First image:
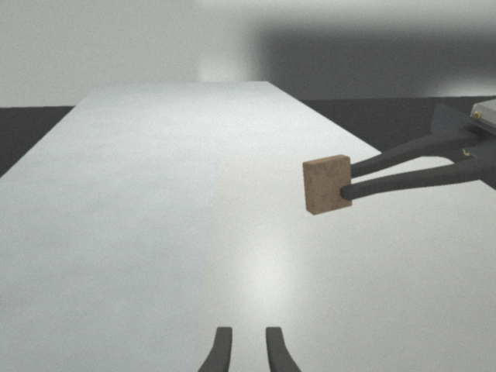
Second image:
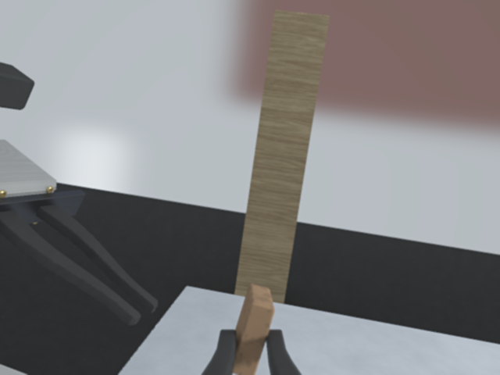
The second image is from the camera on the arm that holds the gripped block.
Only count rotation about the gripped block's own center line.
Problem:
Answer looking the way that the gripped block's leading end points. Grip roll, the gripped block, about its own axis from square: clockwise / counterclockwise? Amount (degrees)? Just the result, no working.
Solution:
17.0° clockwise
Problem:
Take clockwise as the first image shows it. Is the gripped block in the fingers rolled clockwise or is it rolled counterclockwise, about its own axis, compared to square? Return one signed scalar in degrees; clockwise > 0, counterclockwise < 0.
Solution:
-17.0
